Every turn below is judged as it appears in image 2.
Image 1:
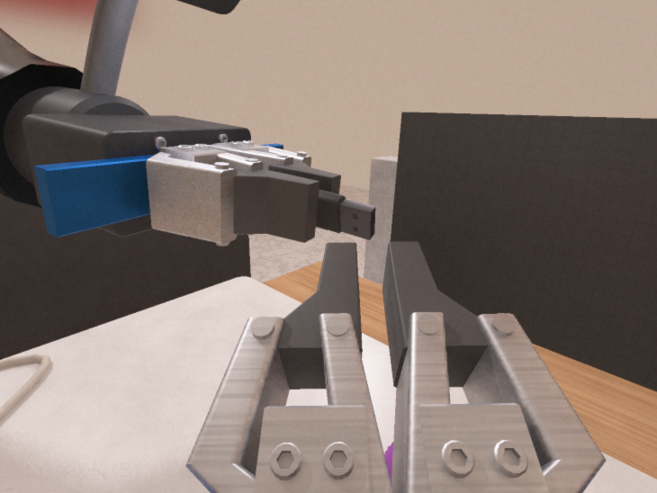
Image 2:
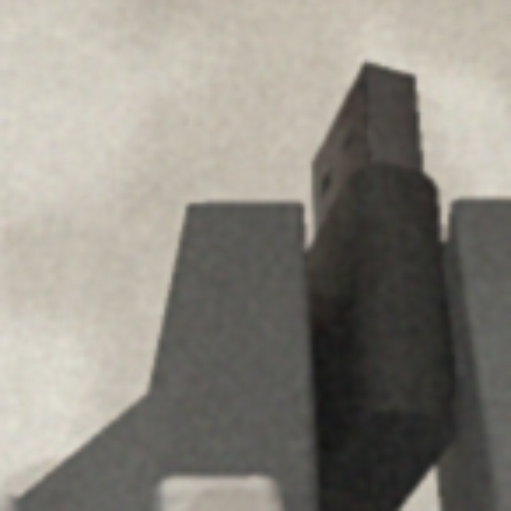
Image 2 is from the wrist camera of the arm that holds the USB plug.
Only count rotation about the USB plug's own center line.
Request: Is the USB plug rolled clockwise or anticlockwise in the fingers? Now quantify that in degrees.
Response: 19° clockwise

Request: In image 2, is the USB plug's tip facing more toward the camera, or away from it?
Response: Away
